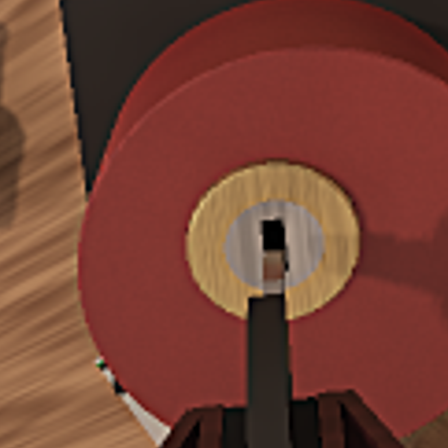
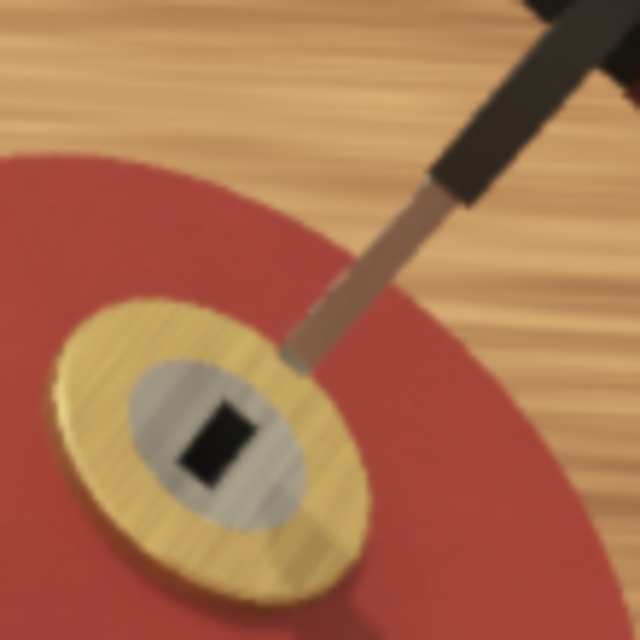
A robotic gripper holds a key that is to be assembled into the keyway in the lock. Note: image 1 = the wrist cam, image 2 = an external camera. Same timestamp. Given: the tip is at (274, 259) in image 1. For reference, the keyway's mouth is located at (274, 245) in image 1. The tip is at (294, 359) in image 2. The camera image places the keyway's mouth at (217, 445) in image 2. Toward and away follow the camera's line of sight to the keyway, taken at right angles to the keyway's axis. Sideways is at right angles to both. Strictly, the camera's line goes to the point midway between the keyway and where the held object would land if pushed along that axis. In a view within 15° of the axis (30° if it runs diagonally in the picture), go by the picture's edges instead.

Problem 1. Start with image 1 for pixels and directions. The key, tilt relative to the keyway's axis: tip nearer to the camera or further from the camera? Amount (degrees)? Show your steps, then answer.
If it were straight, the key would be seen about 31° from end-on
It's seen about 27° from end-on
Its back end leans 31 - 27 = 4° nearer to the camera, so its tip points further from the camera
Answer: 4 degrees further
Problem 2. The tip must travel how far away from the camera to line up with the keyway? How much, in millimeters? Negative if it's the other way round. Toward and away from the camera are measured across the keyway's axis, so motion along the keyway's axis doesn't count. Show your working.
Image 1: tip at (274, 259), keyway at (274, 245)
Image 2: tip at (294, 359), keyway at (217, 445)
Let g be the gap along the axis, d the offset away from image 1's camera, and s the offset to the right in image 1
s ≈ -0.1 mm
In image 1 it looks 1.6 mm out along the axis: 0.5 g + 0.87 d = 1.6
In image 2 it looks 7.3 mm out along the axis: 0.74 g - 0.67 d = 7.3
Solving: g = 7.6 mm, d = -2.5 mm
Answer: +2.5
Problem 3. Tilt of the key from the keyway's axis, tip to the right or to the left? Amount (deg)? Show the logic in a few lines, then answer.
Tip at (274, 259)
30 mm back along its center line: (273, 417)
If it were straight, that would be at (279, 433)
The difference has a component of 4.9 px to the left
At about 10.93 px/mm, that's 4.9 / 10.93 = 0.4 mm
Its back end leans asin(0.4 / 30) = 1° that way, so its tip points to the right
Answer: 1 degree right
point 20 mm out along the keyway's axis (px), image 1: (277, 340)
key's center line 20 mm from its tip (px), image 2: (465, 165)
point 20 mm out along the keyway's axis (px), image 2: (380, 267)
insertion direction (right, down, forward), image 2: [-0.39, 0.63, 0.67]
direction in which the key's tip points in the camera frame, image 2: [-0.41, 0.66, 0.63]
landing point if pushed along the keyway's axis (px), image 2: (234, 424)
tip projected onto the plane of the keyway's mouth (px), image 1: (273, 228)
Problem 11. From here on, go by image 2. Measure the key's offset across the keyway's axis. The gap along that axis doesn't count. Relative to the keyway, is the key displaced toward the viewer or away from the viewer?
Away from the viewer
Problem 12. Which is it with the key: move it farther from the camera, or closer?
Move it closer to the camera, 2.5 mm.
